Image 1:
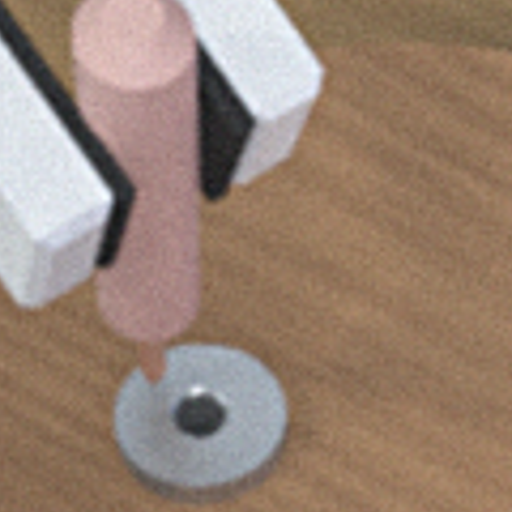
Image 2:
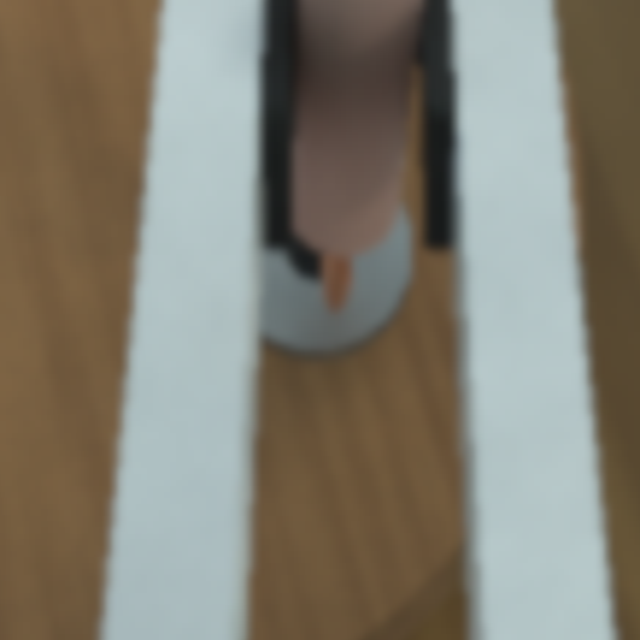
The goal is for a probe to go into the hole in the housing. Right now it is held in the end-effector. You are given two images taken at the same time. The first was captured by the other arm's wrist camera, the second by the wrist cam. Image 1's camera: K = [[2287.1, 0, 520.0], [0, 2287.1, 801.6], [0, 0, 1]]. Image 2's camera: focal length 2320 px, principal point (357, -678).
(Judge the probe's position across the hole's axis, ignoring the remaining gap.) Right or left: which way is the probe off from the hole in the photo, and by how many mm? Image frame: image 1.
Left, 3.5 mm
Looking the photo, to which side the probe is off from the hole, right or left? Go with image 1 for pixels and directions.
Left
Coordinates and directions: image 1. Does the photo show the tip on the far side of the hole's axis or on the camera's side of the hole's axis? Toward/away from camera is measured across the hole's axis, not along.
Far side
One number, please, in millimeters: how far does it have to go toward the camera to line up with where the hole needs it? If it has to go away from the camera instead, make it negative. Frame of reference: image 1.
+3.4 mm
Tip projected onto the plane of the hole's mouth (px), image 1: (154, 386)
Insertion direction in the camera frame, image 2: [0.00, 0.62, 0.78]
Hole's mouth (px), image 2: (317, 248)
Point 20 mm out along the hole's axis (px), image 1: (178, 261)
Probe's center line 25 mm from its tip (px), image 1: (145, 238)
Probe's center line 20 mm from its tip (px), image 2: (345, 172)
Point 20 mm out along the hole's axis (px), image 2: (313, 157)
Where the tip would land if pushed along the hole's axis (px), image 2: (334, 313)
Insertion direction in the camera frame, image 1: [-0.04, 0.43, 0.90]
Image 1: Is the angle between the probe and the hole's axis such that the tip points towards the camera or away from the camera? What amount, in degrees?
10.8° away
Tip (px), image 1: (154, 385)
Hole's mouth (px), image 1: (200, 414)
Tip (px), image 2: (334, 313)
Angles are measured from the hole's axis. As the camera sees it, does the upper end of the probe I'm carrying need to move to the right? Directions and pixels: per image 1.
No
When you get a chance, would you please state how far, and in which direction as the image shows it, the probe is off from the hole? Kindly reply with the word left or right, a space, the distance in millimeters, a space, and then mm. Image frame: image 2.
right 1.1 mm
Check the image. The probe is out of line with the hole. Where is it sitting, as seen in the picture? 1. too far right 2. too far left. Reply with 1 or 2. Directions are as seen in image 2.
1
